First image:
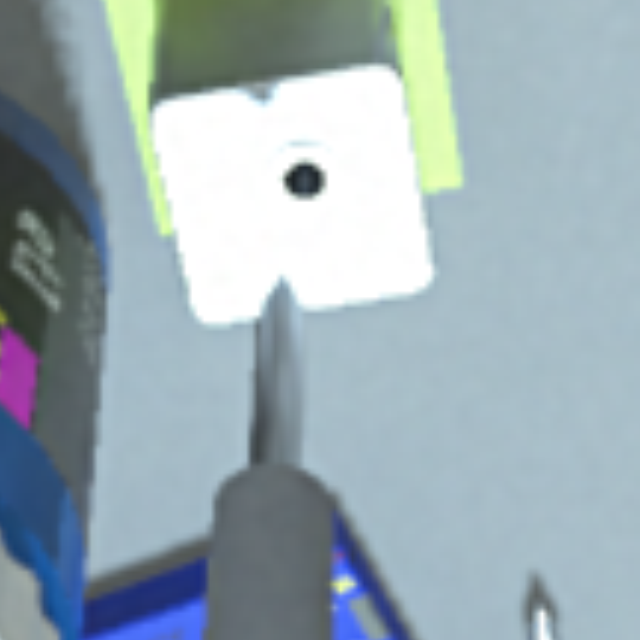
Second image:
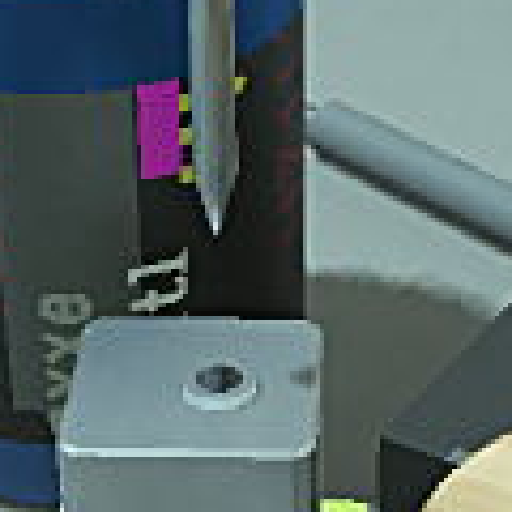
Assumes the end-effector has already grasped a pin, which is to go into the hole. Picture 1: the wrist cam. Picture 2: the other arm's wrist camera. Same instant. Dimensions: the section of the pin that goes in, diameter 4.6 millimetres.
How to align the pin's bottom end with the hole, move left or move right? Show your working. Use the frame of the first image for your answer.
Tip at [283, 272], hole at [304, 180]
Gap along the axis ≈ 17.1 mm
Pushed straight in, it lands at [277, 186]
Its miss has a component of 27.4 px left
Scale that way ≈ 9.77 px/mm
Offset = 27.4 / 9.77 = 2.8 mm
Final answer: Right
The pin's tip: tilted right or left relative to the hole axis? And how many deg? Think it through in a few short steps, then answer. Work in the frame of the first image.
Tip at [283, 272]
50 mm back along its center line: [268, 625]
If it were straight, that would be at [305, 620]
The difference has a component of 36.9 px left
At about 13.55 px/mm, that's 36.9 / 13.55 = 2.7 mm
Its rear end leans asin(2.7 / 50) = 3° that way, so its tip points right
Final answer: Right, 3 deg
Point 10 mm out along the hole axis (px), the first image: [309, 229]
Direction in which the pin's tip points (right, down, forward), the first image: [0.05, -0.53, 0.84]
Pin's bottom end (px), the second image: [216, 230]
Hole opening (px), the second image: [219, 378]
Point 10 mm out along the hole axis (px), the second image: [216, 301]
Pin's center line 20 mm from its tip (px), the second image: [211, 57]
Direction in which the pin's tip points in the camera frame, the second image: [-0.03, 0.89, 0.45]
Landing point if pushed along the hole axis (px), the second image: [219, 364]
